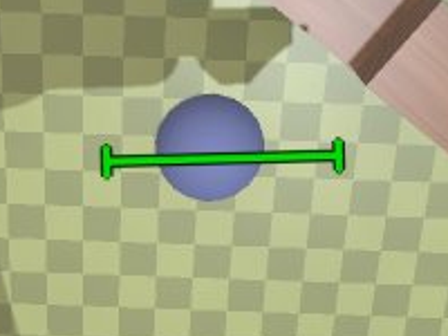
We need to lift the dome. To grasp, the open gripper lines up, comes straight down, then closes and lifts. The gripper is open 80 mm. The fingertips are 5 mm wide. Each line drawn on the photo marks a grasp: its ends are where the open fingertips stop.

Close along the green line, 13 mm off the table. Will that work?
No
